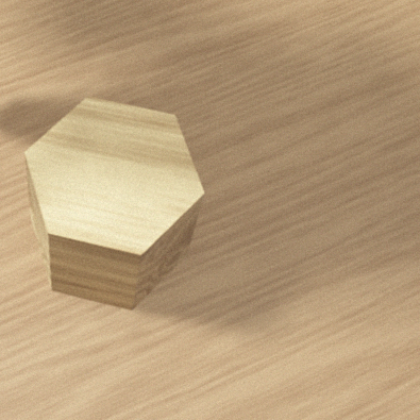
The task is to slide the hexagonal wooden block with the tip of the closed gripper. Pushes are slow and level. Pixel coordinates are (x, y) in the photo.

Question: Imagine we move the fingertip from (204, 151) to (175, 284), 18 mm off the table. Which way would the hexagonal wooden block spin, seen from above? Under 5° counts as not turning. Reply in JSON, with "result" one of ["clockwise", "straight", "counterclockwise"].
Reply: {"result": "clockwise"}
